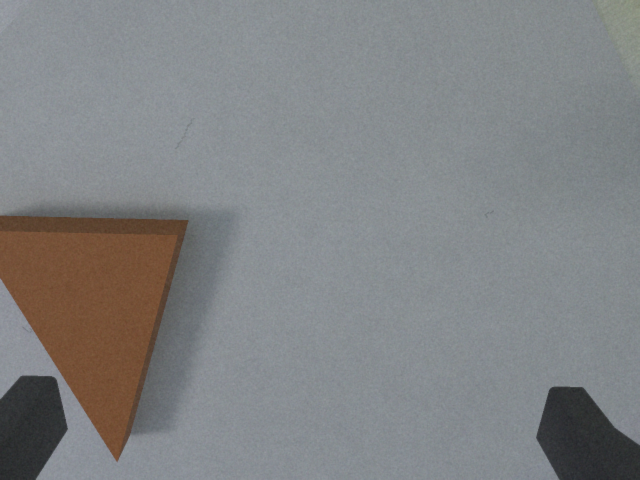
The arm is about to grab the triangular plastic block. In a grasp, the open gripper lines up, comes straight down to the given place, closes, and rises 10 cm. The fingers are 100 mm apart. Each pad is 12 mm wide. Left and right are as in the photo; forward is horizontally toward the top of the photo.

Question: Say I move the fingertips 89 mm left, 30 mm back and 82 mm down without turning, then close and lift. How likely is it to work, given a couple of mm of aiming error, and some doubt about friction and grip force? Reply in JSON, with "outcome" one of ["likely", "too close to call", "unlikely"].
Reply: {"outcome": "likely"}
